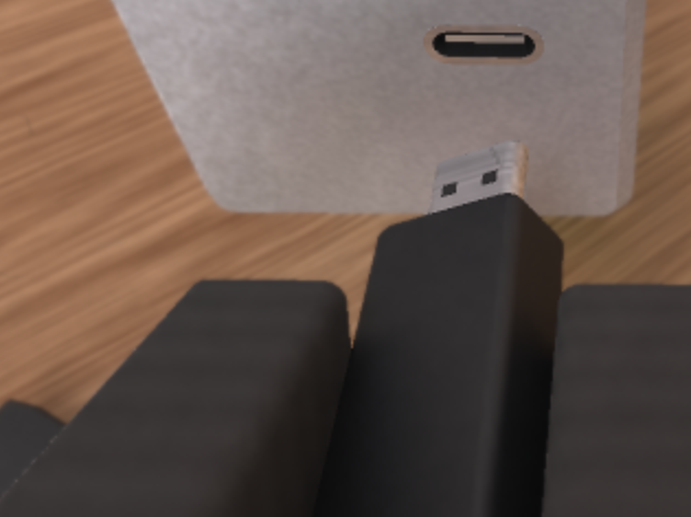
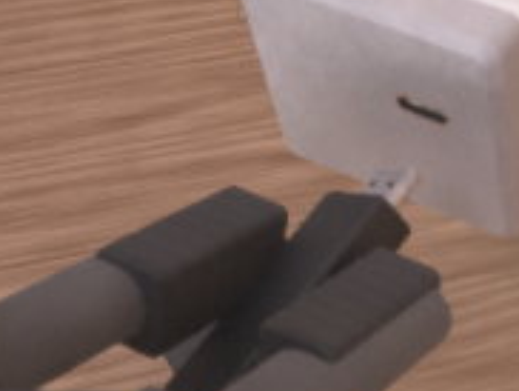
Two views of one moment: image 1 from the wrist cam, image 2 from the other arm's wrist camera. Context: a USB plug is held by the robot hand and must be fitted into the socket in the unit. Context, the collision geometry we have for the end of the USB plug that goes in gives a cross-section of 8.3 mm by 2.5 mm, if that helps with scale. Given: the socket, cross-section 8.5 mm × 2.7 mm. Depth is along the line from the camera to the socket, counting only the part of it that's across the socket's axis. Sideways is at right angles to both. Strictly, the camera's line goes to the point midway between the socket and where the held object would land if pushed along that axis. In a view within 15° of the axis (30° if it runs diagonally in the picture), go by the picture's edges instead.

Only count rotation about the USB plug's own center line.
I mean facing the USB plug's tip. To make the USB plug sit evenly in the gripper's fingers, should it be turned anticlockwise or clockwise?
anticlockwise

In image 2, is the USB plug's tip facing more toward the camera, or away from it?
away

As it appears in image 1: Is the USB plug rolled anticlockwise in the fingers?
yes

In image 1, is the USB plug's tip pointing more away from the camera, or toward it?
away
